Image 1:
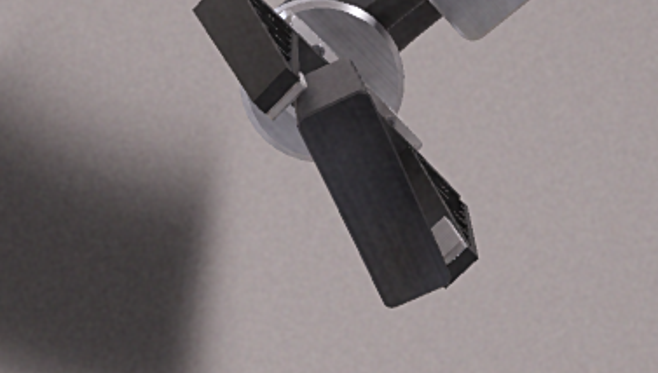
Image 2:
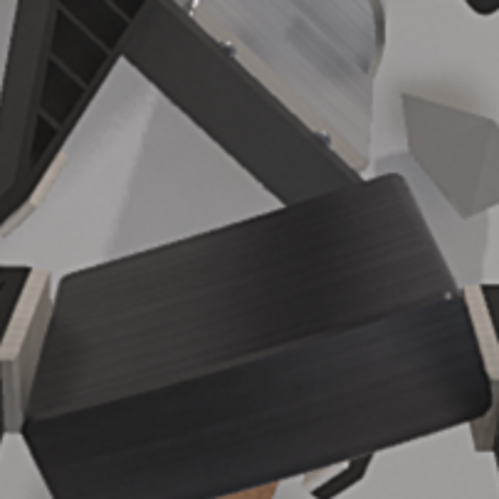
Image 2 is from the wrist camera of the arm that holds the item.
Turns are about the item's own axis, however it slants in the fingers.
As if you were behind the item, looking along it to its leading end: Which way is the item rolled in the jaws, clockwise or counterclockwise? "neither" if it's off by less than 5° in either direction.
counterclockwise
